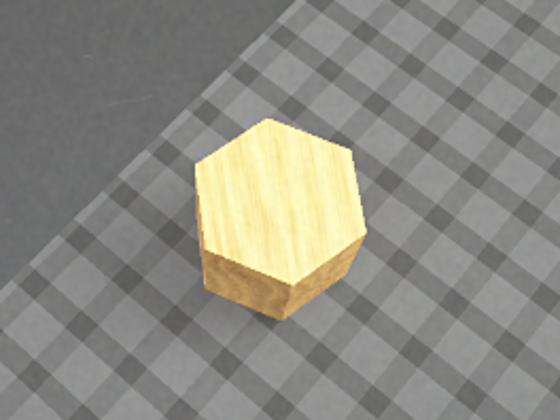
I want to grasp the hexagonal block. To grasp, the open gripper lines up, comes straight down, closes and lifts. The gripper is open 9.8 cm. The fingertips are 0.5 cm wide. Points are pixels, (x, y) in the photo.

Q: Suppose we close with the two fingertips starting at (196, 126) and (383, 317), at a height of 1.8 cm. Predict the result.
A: It's held firmly, and lifts cleanly.
